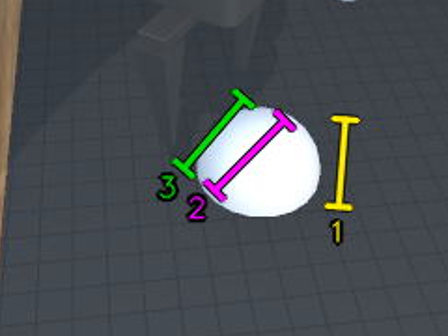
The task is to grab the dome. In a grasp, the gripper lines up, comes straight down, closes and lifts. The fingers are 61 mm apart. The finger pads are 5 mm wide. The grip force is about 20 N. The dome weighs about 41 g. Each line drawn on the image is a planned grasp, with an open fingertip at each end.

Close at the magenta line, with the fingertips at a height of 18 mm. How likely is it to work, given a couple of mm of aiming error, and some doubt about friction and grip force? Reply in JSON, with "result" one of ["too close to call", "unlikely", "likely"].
{"result": "unlikely"}
